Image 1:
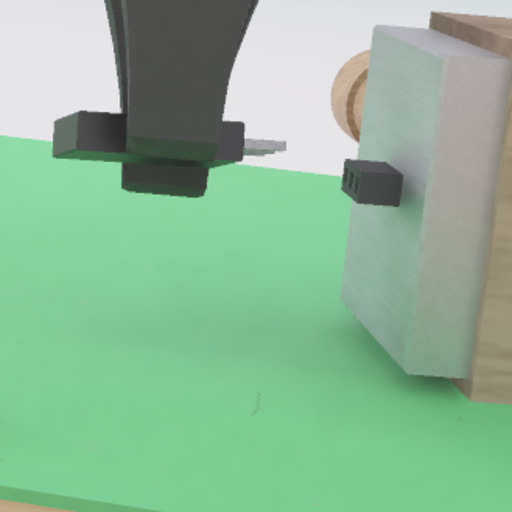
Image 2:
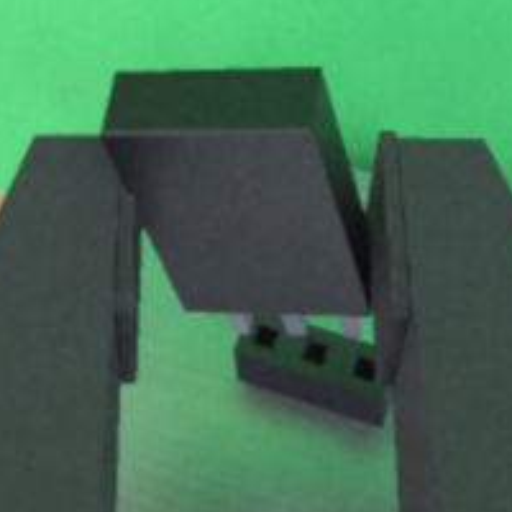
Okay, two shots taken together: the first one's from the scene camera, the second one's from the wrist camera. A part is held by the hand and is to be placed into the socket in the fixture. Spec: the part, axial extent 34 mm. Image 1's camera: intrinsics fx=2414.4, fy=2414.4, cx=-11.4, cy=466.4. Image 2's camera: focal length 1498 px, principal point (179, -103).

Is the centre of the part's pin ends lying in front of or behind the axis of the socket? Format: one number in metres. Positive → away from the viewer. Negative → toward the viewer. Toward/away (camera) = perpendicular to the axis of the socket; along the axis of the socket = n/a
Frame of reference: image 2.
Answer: -0.0038
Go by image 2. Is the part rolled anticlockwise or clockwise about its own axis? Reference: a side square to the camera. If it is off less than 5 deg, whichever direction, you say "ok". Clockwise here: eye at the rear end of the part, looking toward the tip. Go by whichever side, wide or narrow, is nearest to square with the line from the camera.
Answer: Clockwise
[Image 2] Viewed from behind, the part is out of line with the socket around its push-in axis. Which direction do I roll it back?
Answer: Clockwise
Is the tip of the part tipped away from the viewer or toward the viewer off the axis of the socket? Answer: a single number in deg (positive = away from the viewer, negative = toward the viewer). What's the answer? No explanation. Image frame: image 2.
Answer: -3
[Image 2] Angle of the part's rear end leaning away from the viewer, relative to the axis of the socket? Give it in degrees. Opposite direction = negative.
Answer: +3
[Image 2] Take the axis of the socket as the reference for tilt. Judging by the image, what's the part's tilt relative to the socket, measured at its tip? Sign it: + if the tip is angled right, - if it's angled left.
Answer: 9°
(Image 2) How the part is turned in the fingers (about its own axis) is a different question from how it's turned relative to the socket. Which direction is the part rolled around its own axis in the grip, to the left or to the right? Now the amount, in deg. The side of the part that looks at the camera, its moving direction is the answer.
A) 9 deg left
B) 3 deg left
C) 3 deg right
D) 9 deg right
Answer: A
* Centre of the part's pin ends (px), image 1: (274, 148)
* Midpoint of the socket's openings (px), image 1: (350, 180)
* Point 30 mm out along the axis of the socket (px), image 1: (164, 165)
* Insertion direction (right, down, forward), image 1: [1.00, 0.08, 0.05]
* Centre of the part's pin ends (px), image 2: (297, 327)
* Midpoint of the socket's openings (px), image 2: (314, 351)
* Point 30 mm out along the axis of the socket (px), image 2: (305, 190)
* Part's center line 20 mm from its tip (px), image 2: (250, 204)
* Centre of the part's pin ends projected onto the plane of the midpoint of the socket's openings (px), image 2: (302, 388)
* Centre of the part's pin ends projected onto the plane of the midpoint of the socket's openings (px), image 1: (353, 155)
